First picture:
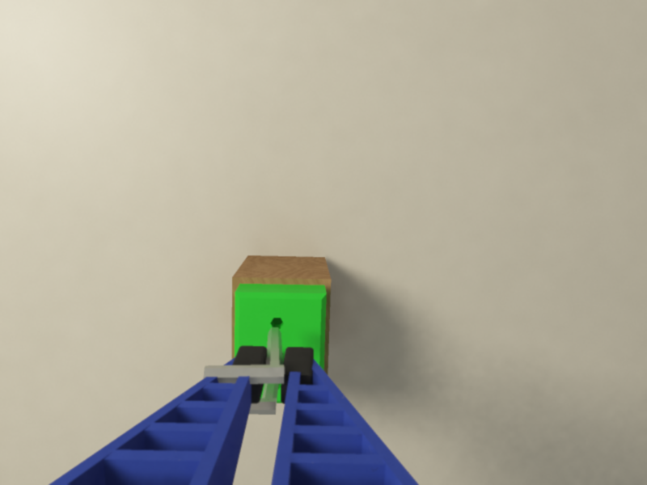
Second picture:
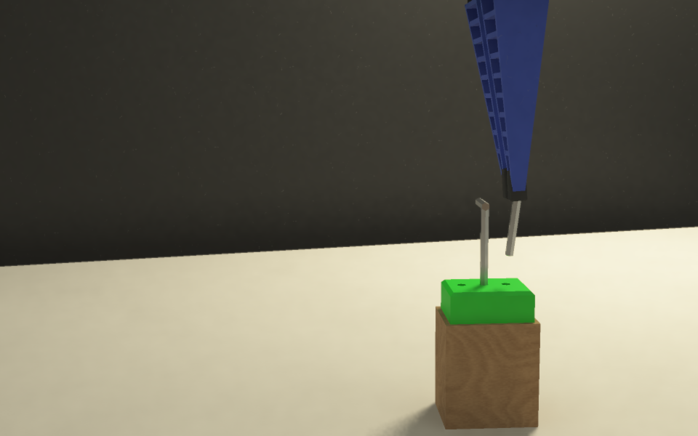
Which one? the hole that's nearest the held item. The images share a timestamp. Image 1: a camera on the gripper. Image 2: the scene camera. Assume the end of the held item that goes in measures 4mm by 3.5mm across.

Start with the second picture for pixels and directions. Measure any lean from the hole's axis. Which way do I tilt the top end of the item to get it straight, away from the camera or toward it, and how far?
Away from the camera, 2 degrees
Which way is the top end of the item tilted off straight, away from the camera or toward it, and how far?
Toward the camera, 2 degrees
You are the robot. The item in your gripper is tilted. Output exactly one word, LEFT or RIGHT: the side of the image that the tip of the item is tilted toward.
LEFT
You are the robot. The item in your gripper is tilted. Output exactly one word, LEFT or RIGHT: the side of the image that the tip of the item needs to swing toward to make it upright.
RIGHT
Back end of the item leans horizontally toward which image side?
Right
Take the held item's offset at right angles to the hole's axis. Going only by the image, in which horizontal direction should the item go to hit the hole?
Leftward
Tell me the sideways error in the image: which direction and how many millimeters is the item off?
Right, 1 mm
